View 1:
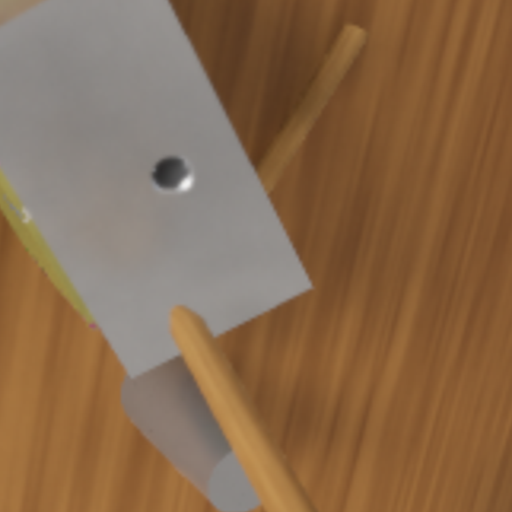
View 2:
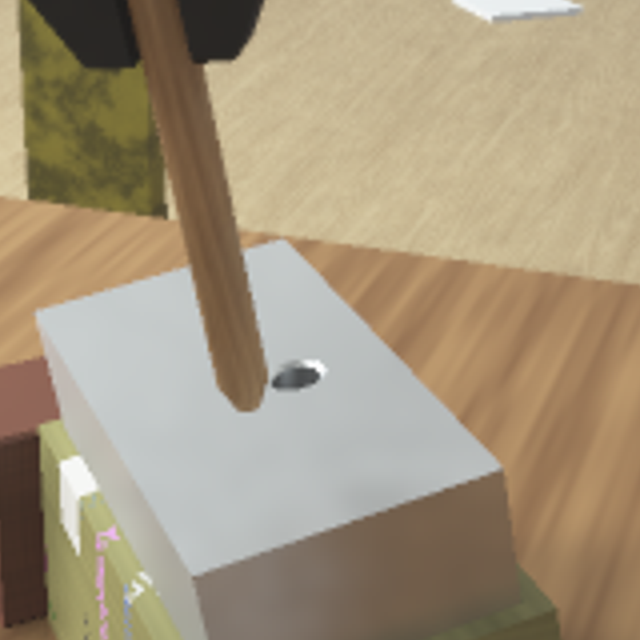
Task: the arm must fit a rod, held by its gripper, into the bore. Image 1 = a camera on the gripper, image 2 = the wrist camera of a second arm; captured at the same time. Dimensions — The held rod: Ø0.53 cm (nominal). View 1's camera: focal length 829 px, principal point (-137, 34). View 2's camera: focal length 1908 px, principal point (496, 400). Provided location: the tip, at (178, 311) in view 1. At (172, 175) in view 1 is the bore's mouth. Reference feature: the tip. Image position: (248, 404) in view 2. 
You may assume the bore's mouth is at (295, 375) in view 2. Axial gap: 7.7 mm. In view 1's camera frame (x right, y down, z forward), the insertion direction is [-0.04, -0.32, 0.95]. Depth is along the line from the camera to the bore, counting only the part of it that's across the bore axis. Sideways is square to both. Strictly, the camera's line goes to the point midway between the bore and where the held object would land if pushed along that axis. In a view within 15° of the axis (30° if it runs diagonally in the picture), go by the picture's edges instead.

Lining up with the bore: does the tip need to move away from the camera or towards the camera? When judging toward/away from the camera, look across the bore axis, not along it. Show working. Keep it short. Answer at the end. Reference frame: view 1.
View 1: tip at (178, 311), bore at (172, 175)
View 2: tip at (248, 404), bore at (295, 375)
Let g be the gap along the axis, d the offset away from view 1's camera, and s the offset to the right in view 1
s ≈ -11.4 mm
In view 1 it looks 16.6 mm out along the axis: 0.58 g + 0.81 d + 0.06 s = 16.6
In view 2 it looks -2.1 mm out along the axis: 0.88 g - 0.45 d + 0.16 s = -2.1
Solving: g = 7.8 mm, d = 15.8 mm
Answer: Towards
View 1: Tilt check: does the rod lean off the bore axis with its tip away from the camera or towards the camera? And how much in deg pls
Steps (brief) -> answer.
If it were straight, the rod would be seen about 43° from end-on
It's seen about 50° from end-on
Its rear end leans 50 - 43 = 7° away from the camera, so its tip points towards the camera
Answer: Towards, 7 deg
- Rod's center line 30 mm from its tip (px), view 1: (280, 492)
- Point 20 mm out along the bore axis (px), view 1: (231, 247)
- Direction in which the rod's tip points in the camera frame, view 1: [-0.07, -0.44, 0.90]
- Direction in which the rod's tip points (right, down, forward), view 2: [0.10, 0.79, 0.61]
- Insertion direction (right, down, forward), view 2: [0.11, 0.86, 0.50]
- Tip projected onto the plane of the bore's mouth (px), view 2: (261, 467)
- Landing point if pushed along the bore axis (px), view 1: (159, 281)
